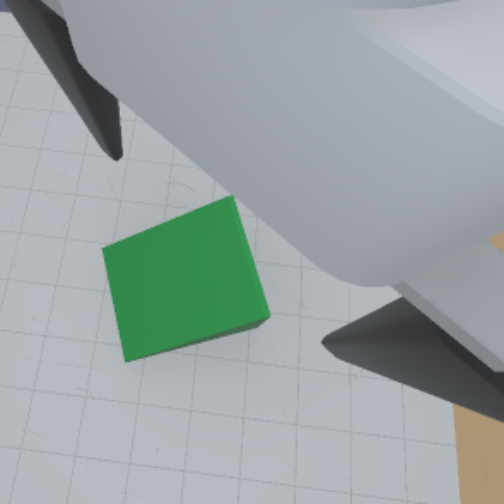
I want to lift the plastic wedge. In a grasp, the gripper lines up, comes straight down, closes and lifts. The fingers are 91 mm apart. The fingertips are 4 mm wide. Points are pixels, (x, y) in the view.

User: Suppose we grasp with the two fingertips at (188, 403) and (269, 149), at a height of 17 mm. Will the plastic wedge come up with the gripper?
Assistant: No
